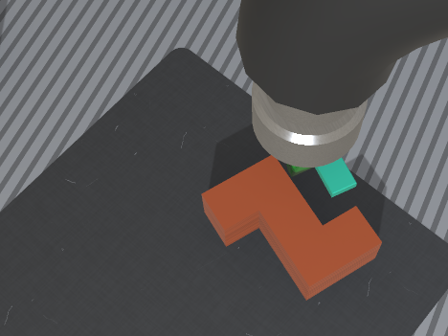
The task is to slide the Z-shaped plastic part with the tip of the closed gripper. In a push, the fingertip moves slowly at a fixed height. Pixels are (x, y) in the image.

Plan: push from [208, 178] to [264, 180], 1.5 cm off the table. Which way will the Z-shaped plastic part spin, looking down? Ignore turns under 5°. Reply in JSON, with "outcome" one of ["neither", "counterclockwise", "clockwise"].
{"outcome": "clockwise"}
